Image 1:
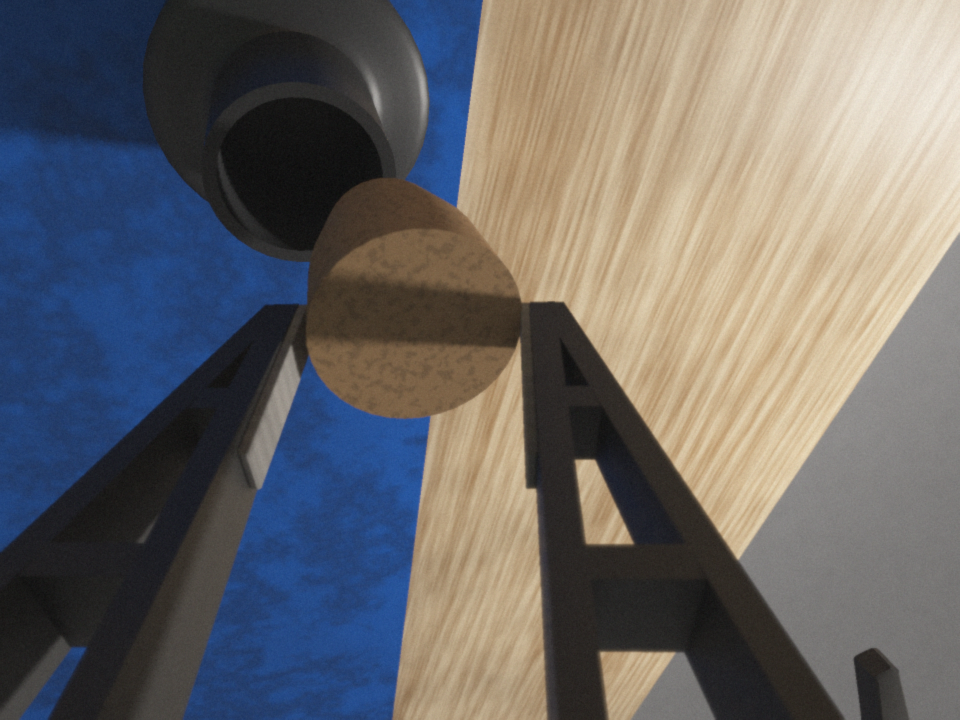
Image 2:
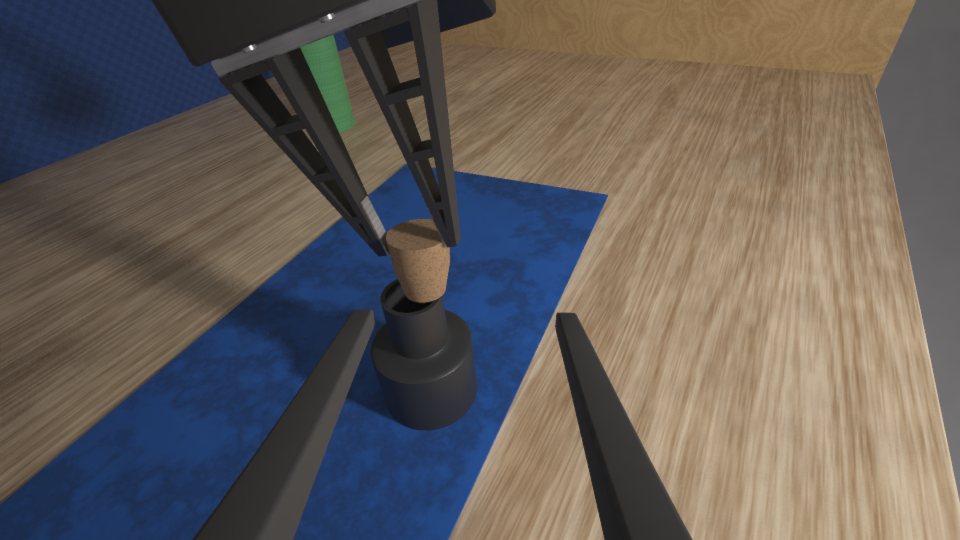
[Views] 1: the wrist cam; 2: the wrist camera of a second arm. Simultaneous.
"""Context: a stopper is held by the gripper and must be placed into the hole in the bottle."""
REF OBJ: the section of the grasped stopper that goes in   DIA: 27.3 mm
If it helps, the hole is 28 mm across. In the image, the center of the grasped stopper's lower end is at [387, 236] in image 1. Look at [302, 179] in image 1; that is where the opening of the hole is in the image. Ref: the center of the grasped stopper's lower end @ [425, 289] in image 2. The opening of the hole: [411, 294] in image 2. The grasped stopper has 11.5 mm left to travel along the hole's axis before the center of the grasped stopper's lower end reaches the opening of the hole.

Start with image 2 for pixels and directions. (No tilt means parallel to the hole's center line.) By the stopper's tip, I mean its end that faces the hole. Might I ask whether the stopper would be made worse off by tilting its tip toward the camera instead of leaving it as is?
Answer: Yes

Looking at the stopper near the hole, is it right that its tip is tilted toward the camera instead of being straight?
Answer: Yes

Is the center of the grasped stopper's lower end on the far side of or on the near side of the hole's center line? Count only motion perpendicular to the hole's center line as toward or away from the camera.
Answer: Near side

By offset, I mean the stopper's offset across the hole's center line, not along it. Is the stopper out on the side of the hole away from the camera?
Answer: No

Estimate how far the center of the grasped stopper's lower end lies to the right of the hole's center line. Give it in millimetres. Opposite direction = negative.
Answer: 8

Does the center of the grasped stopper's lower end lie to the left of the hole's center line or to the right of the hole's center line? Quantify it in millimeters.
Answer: Right, 8 mm

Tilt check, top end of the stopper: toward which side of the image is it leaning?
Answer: Right

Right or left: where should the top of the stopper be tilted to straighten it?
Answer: left

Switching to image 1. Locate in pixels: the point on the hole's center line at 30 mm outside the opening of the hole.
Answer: [312, 266]

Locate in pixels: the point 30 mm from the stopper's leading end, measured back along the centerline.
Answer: [415, 323]

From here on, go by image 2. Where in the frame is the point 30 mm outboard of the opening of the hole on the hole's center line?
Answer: [401, 249]

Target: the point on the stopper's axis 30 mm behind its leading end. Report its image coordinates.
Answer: [418, 237]

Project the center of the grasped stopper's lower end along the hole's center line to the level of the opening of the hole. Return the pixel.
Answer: [428, 306]

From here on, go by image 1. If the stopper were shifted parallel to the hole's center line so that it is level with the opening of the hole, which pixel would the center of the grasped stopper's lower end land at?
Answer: [378, 207]

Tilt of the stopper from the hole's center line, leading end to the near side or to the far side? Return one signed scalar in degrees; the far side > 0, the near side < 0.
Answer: 4.9

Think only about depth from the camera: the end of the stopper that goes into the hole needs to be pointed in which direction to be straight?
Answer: Toward the camera
